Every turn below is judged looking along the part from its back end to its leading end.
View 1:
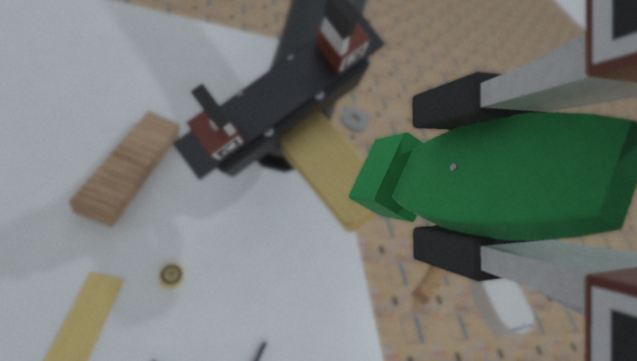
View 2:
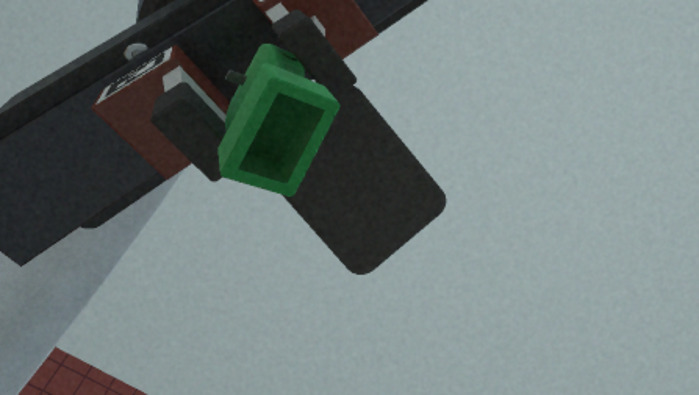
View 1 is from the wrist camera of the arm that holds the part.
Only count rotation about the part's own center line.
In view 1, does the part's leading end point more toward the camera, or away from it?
away
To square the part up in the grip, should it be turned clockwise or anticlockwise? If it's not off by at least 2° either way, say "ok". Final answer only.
anticlockwise
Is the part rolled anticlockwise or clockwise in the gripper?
clockwise
